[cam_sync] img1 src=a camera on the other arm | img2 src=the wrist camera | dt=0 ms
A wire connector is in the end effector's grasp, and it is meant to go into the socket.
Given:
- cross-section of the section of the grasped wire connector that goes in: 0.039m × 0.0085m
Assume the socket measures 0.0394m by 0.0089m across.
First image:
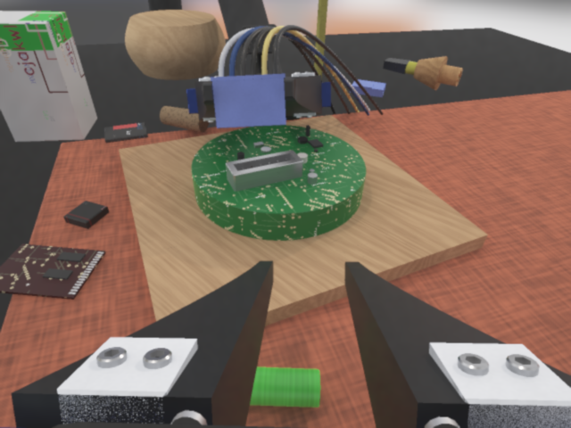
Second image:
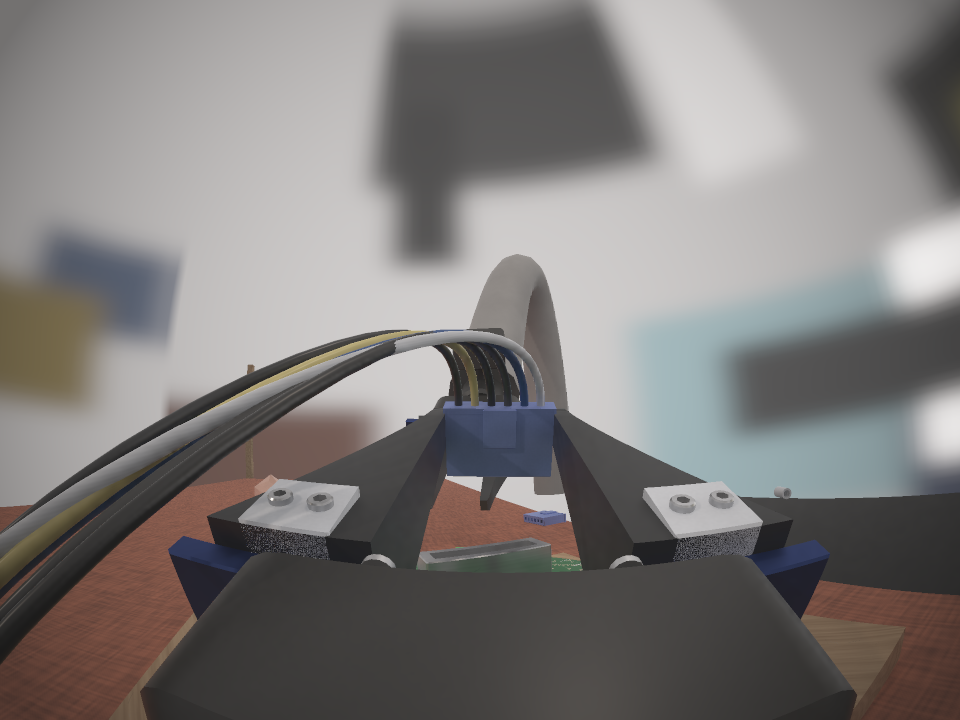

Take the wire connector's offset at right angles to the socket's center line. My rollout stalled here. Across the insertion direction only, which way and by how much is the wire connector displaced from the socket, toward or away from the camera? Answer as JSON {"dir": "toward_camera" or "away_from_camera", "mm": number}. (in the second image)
{"dir": "away_from_camera", "mm": 8.7}
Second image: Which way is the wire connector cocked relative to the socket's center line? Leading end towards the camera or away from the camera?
away
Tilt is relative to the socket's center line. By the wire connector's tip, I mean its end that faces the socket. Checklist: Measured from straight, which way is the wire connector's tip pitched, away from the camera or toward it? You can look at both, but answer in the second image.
The tip is pitched 23° away from the camera.
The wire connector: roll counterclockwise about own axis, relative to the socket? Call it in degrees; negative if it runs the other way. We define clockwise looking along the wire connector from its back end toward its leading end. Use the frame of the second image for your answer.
-23
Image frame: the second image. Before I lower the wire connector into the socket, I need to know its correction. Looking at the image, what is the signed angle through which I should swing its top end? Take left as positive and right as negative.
3°
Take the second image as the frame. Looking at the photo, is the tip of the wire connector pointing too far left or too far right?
It's pointing too far left.
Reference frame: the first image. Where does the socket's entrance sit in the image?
(264, 161)
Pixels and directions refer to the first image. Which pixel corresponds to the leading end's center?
(252, 126)
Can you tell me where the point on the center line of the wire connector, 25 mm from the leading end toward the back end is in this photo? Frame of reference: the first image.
(248, 80)
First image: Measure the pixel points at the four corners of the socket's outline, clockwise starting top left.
(233, 164), (289, 153), (295, 159), (237, 171)
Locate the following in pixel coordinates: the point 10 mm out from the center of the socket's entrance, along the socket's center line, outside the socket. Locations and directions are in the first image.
(264, 147)
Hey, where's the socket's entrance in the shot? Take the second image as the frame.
(484, 549)
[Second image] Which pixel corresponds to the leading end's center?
(498, 472)
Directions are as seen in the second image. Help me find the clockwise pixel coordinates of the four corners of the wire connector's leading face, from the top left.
(449, 467), (548, 467), (550, 477), (447, 476)
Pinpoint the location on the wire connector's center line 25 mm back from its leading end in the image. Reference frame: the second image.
(499, 410)
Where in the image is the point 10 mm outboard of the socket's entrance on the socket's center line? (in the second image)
(482, 523)
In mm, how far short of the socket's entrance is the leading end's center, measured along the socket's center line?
28.2 mm
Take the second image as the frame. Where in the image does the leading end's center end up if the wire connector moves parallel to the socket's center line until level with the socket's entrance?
(502, 543)
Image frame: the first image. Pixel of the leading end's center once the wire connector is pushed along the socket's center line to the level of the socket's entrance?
(253, 168)
